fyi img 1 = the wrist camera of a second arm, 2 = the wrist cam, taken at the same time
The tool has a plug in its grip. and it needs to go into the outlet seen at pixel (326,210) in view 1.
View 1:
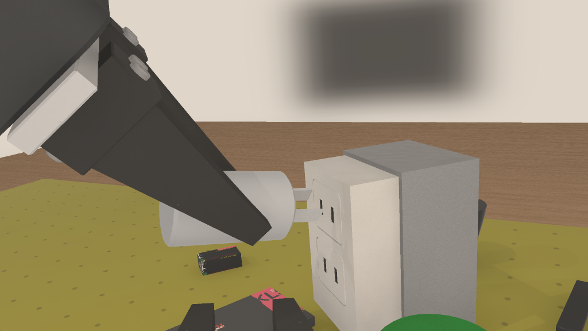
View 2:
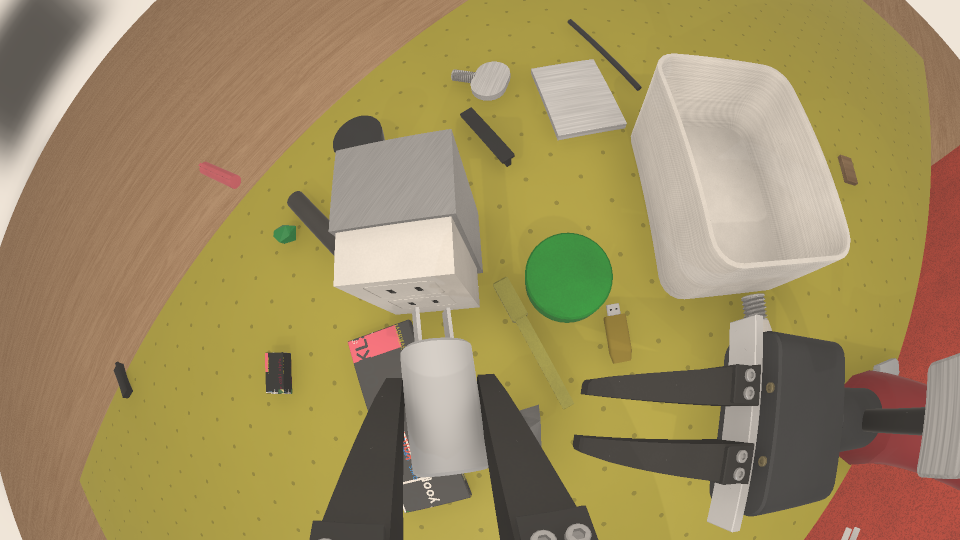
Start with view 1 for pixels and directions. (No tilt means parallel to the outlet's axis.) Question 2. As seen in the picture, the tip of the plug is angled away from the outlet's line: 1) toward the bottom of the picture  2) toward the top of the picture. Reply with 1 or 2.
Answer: 1
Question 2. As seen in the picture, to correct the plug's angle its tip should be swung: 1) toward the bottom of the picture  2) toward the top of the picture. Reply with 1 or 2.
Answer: 2
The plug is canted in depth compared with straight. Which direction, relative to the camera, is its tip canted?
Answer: Away from the camera
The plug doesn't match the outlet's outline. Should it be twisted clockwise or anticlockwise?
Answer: anticlockwise
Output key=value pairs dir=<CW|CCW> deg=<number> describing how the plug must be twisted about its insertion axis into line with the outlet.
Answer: dir=CCW deg=29
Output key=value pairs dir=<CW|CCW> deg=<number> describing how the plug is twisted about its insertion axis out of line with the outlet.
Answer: dir=CW deg=29
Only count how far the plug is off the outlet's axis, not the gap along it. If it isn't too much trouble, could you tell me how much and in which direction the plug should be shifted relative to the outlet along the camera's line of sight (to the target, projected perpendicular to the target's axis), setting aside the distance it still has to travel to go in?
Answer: 16 mm away from the camera
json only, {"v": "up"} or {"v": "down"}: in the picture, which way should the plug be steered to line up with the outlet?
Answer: {"v": "down"}
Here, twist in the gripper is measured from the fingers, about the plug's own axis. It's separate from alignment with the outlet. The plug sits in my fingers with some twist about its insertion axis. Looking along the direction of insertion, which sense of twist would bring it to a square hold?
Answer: Counterclockwise
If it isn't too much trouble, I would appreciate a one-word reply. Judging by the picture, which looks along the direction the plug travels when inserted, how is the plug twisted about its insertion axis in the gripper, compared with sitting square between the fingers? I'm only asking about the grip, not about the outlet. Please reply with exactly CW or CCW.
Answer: CW
